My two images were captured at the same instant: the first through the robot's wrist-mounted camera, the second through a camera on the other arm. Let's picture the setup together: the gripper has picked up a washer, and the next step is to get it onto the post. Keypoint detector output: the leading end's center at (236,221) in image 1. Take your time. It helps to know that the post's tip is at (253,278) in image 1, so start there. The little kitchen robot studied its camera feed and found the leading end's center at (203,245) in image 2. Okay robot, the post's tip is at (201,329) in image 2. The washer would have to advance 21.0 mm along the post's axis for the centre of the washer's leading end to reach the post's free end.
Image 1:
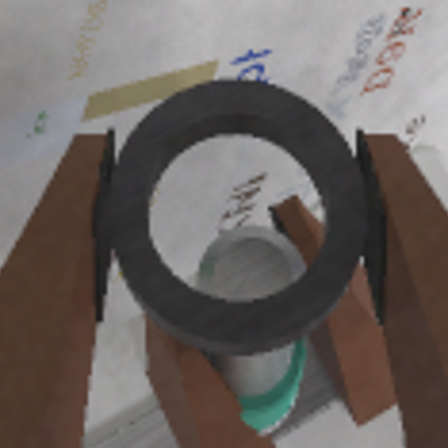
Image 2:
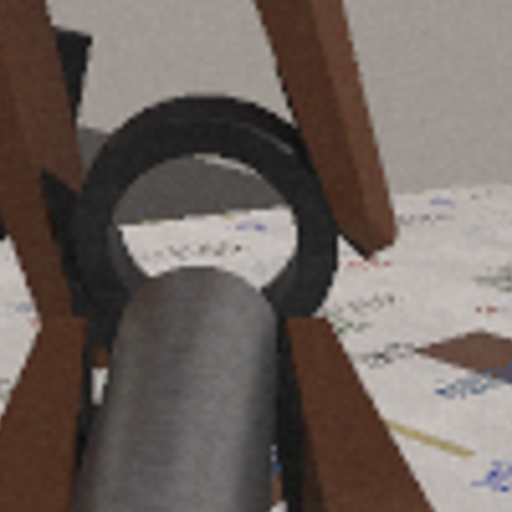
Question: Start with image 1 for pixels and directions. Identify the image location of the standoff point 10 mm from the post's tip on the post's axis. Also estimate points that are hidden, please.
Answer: (254,256)
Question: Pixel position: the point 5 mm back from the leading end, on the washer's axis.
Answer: (236,208)
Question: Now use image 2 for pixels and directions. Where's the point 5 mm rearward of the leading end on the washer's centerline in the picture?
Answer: (207,223)
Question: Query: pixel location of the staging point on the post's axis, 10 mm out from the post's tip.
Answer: (210,277)
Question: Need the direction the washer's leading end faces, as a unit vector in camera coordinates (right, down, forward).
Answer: [-0.11, 0.21, -0.97]
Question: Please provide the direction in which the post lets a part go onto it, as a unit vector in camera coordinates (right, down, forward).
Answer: [-0.11, 0.20, -0.97]
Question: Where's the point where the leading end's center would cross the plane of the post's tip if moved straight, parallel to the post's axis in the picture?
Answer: (183,348)
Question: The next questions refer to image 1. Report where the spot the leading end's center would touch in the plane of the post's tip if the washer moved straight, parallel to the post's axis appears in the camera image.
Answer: (234,269)
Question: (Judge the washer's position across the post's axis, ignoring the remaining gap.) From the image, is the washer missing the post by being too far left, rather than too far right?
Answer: Yes
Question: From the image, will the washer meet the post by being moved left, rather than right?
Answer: No
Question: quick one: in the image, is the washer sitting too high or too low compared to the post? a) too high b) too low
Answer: a
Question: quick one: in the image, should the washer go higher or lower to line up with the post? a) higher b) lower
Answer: b
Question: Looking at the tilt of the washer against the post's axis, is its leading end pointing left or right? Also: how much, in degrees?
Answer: 0°
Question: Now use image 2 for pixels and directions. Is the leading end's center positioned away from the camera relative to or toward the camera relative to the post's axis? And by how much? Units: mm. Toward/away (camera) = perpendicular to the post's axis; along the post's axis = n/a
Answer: away, 2.1 mm
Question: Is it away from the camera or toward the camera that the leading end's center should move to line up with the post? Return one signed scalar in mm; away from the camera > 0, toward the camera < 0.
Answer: -2.1
